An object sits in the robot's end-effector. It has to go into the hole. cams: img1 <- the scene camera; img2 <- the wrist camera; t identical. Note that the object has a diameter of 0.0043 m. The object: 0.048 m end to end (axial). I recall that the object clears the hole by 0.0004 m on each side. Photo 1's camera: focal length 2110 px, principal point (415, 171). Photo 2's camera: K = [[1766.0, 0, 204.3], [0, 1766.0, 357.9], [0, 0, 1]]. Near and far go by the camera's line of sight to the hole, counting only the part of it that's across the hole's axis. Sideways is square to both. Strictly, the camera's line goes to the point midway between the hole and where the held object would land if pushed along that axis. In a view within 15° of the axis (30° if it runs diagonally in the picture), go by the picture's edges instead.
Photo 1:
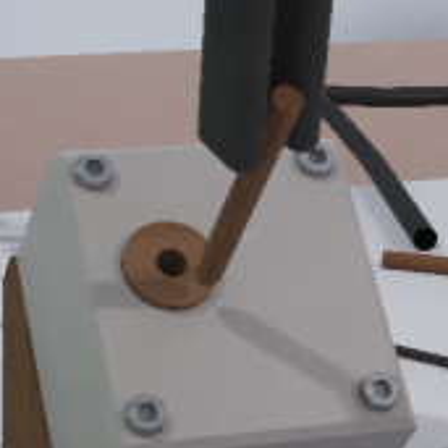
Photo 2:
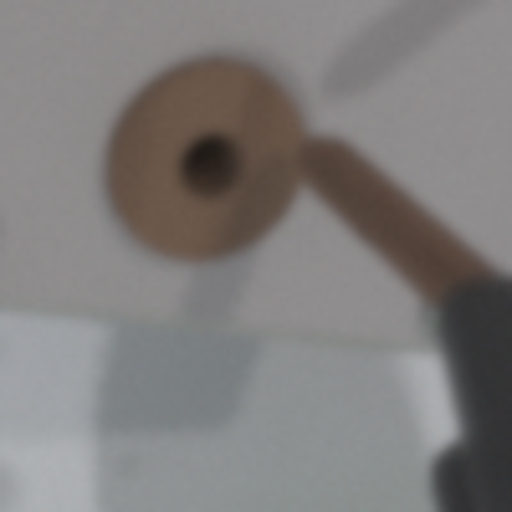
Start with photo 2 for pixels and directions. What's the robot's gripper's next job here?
Shift the object 5.7 mm toward the bottom of the picture and 2.9 mm toward the viewer. Then guide it straight in.
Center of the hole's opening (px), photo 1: (171, 262)
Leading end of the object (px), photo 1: (205, 279)
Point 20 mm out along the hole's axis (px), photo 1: (201, 192)
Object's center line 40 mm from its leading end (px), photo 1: (273, 131)
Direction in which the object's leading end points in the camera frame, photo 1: [-0.31, 0.54, 0.78]
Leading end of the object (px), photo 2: (313, 152)
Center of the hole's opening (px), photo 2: (211, 166)
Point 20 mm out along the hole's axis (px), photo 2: (322, 282)
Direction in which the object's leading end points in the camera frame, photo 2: [-0.34, -0.45, 0.83]
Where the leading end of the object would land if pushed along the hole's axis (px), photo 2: (292, 133)
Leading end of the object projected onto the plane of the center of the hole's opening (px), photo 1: (199, 292)
